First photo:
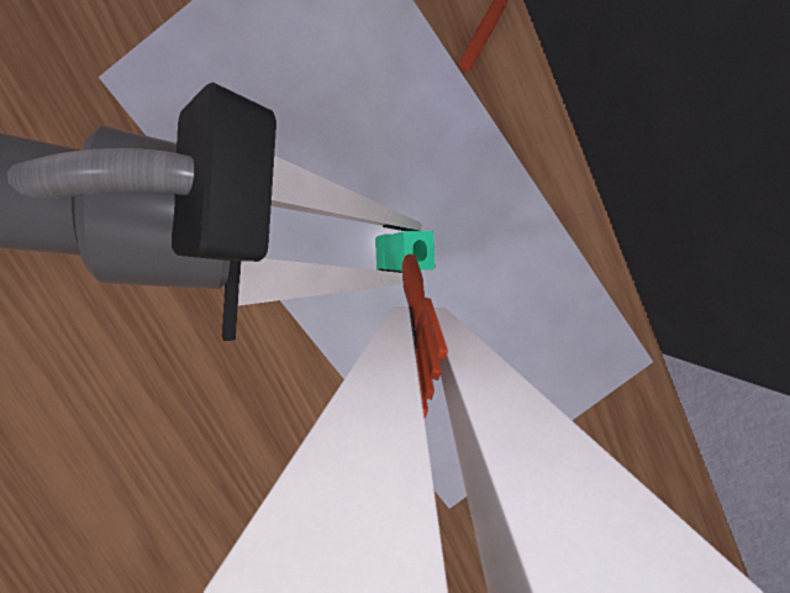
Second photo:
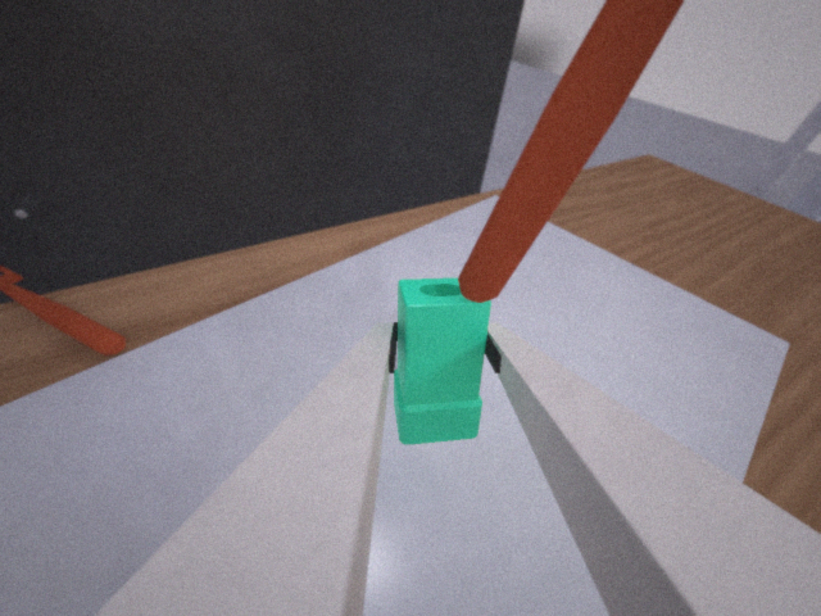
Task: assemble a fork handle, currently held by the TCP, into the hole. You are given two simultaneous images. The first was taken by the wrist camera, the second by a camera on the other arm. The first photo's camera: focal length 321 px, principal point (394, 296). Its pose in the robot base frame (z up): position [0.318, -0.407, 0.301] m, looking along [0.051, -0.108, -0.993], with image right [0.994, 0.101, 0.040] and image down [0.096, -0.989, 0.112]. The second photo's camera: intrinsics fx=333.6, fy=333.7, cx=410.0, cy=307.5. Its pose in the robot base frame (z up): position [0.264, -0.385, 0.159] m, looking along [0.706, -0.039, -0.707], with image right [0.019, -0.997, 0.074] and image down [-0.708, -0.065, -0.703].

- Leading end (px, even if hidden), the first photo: (409, 262)
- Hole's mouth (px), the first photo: (420, 250)
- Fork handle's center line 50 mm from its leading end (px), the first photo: (413, 282)
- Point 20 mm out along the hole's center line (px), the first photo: (435, 249)
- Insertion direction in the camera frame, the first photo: [-0.39, -0.08, 0.92]
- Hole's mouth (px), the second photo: (441, 289)
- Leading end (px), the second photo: (473, 295)
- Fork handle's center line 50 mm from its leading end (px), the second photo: (579, 113)
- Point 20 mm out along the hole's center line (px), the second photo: (445, 226)
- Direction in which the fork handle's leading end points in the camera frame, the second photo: [-0.27, 0.66, 0.70]
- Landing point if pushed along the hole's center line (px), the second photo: (472, 300)
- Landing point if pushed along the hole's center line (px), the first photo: (408, 262)
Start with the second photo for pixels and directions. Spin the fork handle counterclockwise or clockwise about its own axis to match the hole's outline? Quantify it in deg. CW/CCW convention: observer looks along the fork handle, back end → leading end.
Counterclockwise, 14°
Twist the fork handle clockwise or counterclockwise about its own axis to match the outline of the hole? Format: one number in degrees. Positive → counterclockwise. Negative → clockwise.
+14
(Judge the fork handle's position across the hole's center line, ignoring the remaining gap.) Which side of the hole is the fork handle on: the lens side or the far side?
the lens side
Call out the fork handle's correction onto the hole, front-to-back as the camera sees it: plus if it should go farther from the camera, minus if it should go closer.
+6.4 mm
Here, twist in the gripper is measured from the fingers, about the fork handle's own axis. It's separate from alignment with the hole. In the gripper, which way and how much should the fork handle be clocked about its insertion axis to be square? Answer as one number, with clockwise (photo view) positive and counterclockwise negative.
-13°
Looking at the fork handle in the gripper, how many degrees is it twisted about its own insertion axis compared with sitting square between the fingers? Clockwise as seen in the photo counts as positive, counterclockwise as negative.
13°
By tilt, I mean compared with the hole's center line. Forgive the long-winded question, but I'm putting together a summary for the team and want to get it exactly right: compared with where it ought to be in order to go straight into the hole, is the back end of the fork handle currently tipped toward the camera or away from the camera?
Toward
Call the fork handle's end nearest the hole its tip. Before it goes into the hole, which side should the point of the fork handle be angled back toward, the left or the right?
It should be angled back toward the right.
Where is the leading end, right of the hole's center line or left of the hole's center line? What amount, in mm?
Right, 9.6 mm
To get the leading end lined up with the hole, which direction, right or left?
Left
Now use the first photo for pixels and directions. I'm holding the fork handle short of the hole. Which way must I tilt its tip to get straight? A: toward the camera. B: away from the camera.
A
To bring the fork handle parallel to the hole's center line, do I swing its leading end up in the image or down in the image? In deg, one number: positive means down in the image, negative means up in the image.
+11
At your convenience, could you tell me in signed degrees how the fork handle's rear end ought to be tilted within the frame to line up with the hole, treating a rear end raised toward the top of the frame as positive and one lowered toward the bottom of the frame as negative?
+11°
